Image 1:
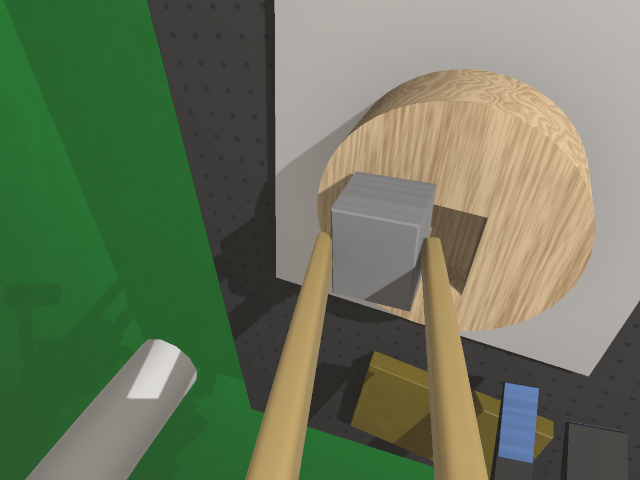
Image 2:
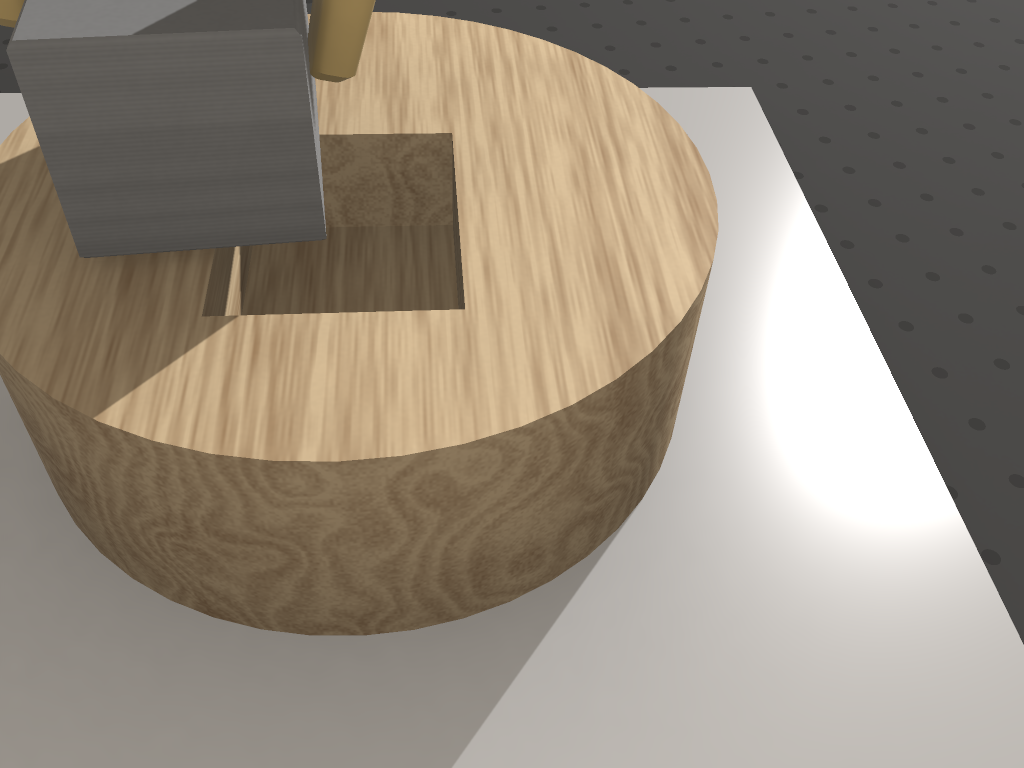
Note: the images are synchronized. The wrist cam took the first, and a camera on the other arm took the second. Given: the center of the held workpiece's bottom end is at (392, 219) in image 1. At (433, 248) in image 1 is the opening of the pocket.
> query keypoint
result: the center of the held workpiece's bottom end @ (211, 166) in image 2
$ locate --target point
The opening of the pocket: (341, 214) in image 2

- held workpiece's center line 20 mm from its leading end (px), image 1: (379, 246)
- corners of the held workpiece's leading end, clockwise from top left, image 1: (358, 172), (434, 184), (424, 263), (356, 249)
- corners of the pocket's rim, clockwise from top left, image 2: (238, 135), (452, 133), (465, 309), (201, 316)
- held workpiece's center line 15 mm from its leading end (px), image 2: (192, 74)
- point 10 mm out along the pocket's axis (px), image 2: (334, 154)
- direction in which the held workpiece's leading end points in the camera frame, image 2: [-0.04, 0.69, 0.72]
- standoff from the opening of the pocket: 1.7 mm
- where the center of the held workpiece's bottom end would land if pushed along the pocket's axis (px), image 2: (213, 176)
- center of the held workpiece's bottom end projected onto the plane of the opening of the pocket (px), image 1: (393, 217)

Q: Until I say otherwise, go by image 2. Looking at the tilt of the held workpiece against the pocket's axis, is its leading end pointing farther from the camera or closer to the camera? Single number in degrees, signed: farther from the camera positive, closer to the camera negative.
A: 0

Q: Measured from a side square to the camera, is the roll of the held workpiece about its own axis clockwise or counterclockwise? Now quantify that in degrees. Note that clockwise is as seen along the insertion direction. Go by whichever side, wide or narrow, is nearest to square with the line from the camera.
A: 9° clockwise

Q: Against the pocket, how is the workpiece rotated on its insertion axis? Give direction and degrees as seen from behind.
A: Anticlockwise 5°

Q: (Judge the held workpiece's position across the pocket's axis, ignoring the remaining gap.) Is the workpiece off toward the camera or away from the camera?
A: away from the camera

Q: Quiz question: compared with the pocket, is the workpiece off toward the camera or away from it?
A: Away from it
